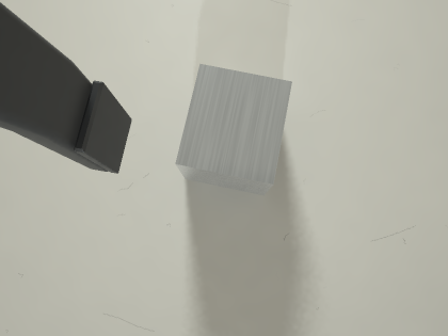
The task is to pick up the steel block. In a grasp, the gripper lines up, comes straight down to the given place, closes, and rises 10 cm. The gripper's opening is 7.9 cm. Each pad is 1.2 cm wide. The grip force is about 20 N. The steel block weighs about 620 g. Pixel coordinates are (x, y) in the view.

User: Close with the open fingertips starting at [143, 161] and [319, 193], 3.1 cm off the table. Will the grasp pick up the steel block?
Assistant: Yes.
